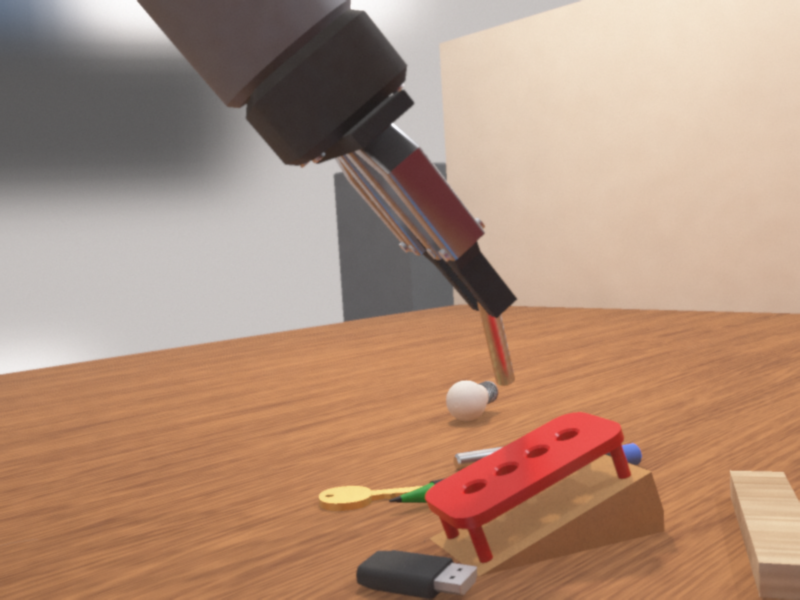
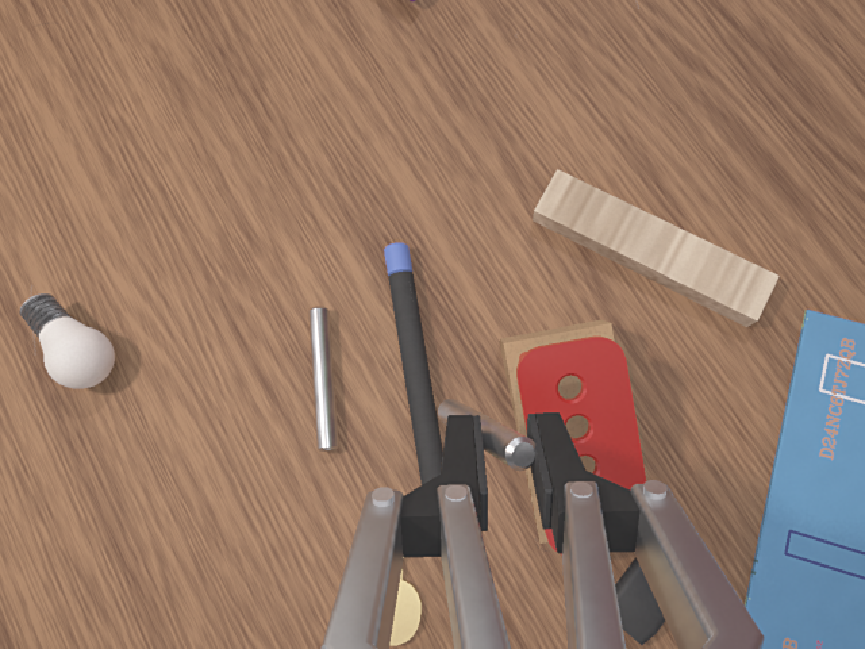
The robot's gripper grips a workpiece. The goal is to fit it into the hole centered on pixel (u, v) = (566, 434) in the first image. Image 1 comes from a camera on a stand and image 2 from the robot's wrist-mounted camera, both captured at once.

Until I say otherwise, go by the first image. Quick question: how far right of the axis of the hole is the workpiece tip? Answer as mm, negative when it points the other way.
-15.5

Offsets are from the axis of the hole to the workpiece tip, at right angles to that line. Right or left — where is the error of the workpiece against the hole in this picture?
Left

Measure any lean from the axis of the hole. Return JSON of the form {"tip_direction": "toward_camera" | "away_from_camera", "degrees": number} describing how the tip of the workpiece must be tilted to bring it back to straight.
{"tip_direction": "toward_camera", "degrees": 16.8}

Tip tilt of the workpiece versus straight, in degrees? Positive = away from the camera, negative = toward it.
+16.8°

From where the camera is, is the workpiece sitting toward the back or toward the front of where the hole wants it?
back

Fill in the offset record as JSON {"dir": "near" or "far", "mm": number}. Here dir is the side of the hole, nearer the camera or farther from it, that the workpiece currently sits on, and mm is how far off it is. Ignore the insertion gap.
{"dir": "far", "mm": 37.5}
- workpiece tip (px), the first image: [505, 381]
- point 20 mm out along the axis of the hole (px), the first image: [549, 385]
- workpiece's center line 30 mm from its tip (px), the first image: [492, 321]
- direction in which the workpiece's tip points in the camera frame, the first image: [0.24, 0.84, 0.48]
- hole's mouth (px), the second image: [571, 388]
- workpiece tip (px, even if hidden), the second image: [449, 411]
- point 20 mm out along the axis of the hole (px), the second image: [583, 400]
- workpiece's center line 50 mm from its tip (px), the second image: [513, 449]
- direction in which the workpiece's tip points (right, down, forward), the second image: [-0.30, -0.07, 0.95]
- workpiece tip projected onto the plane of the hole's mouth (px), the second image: [448, 402]
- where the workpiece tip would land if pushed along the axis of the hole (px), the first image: [516, 411]

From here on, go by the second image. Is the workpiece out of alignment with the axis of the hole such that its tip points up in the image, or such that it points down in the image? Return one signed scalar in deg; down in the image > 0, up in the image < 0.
+1.0

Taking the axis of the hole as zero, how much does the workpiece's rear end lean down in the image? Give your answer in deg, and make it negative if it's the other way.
-1.0
